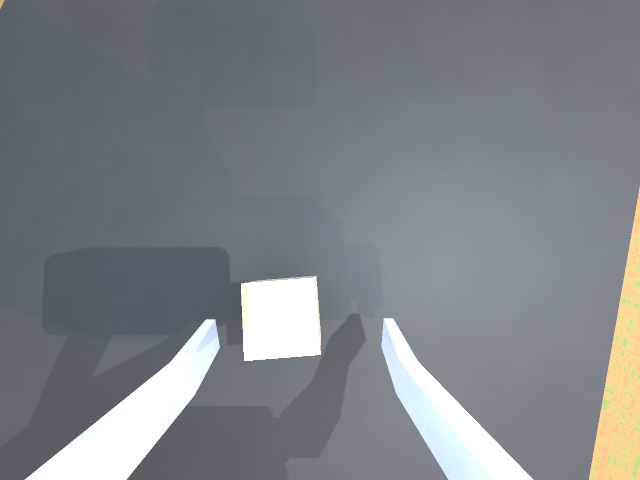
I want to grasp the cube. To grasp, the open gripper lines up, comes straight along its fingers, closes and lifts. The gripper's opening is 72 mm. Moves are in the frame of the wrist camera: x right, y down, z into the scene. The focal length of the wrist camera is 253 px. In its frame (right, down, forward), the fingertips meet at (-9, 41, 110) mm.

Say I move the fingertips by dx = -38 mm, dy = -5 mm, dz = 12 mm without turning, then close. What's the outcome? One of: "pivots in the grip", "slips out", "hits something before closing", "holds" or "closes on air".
hits something before closing

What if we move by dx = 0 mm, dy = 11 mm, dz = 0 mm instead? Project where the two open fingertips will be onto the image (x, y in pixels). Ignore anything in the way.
(217, 359) and (382, 359)
